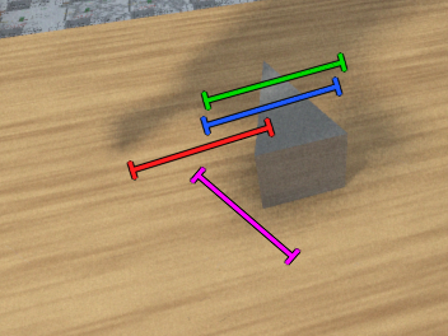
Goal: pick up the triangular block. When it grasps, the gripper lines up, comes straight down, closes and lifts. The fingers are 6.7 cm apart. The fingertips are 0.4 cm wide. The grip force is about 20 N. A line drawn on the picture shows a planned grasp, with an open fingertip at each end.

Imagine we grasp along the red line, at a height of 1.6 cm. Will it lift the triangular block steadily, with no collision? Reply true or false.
false
